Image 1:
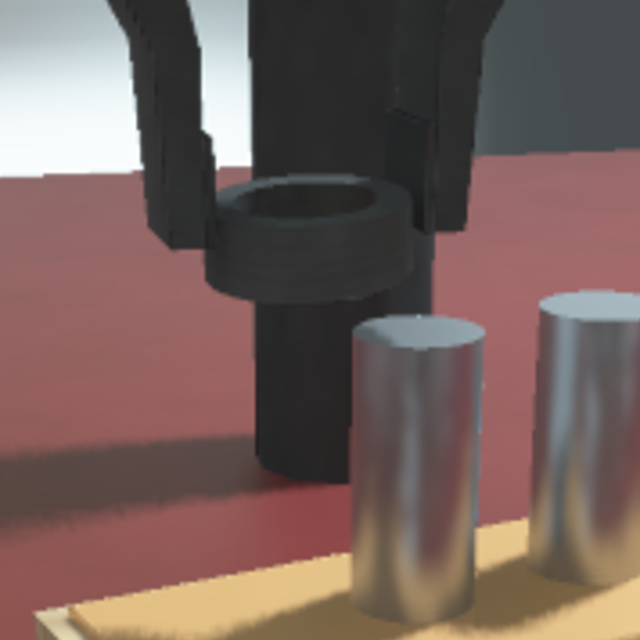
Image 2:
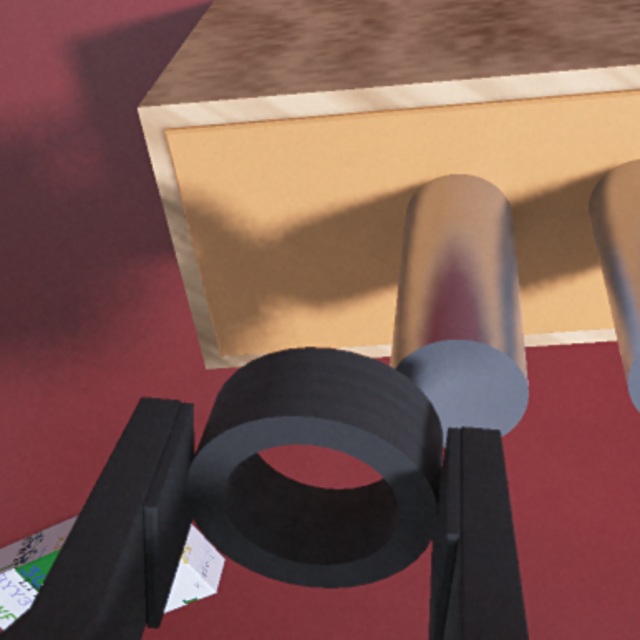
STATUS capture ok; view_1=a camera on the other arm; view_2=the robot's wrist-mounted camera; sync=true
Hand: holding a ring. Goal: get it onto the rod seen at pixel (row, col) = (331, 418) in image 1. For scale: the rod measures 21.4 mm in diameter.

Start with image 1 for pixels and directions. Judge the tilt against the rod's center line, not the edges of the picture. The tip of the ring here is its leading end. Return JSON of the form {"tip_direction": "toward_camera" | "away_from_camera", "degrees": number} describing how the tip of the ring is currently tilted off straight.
{"tip_direction": "away_from_camera", "degrees": 4}
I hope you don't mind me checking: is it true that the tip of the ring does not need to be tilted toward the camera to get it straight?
No
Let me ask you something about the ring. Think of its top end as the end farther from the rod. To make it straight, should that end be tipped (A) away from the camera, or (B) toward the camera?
A
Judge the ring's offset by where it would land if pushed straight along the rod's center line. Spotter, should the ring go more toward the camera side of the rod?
No
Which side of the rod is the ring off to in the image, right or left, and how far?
Left, 17.9 mm
